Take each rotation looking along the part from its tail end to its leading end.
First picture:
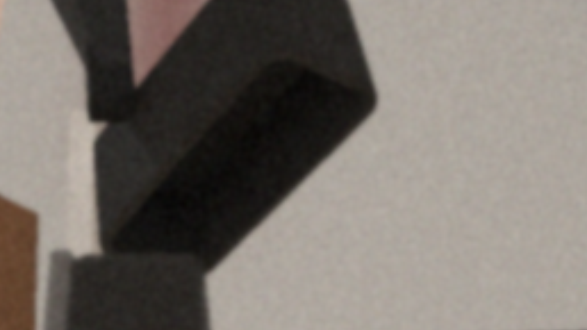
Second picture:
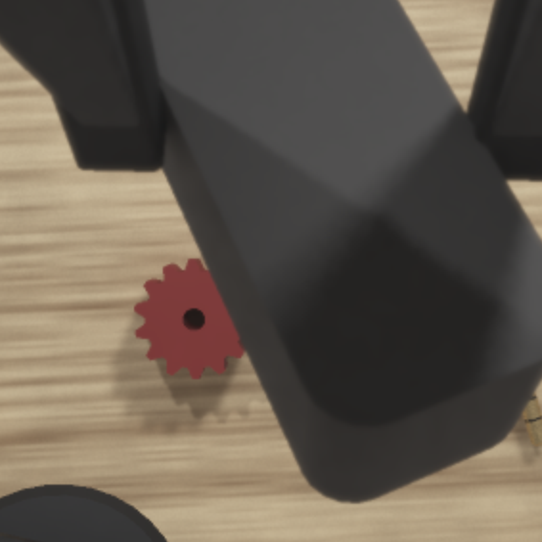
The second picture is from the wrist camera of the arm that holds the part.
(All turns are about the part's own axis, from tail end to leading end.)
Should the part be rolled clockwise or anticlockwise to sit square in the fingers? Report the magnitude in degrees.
clockwise, 25°
